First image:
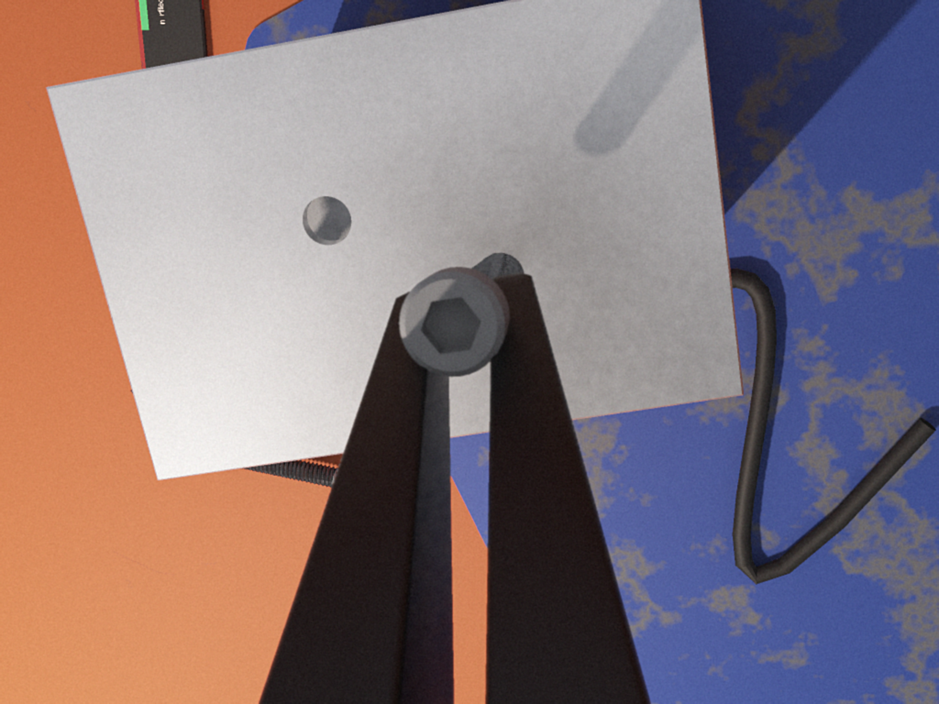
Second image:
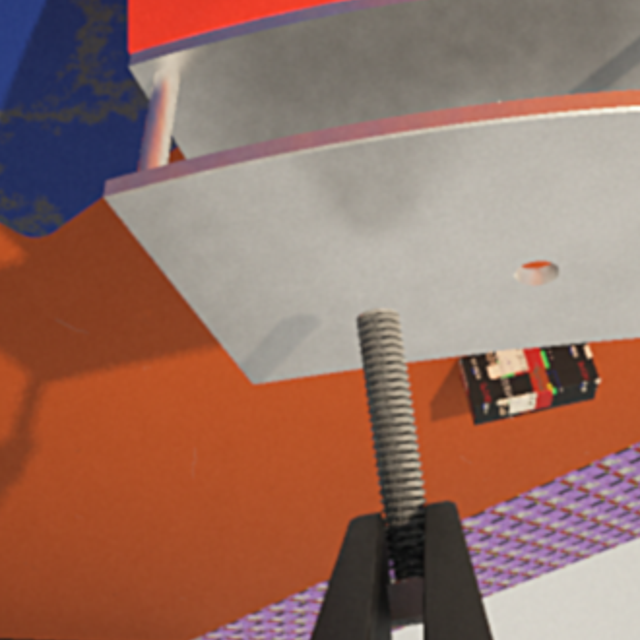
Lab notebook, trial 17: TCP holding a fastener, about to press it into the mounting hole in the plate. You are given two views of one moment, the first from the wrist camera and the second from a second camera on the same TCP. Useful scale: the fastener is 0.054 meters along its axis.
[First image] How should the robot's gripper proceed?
Tilt the fastener's tail end 5° right and 7° down in the image, pivoting on its tip. Shift the fastener 31.1 mm left and 6.6 mm up in the image. Then guide it straight in.
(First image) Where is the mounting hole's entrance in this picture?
(326, 220)
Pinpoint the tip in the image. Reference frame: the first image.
(501, 275)
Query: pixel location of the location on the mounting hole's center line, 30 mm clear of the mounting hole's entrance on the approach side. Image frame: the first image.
(290, 257)
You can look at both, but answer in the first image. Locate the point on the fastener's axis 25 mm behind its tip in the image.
(482, 294)
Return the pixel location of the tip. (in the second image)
(377, 316)
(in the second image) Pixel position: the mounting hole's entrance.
(537, 273)
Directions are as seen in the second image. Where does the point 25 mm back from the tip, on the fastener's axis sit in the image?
(396, 450)
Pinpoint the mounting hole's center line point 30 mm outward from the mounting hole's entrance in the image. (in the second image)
(556, 413)
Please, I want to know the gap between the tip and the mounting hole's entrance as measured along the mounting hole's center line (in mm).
12.7 mm
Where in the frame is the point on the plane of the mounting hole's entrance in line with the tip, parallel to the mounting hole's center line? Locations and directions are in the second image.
(375, 258)
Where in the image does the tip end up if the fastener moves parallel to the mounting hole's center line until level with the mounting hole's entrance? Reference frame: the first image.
(503, 259)
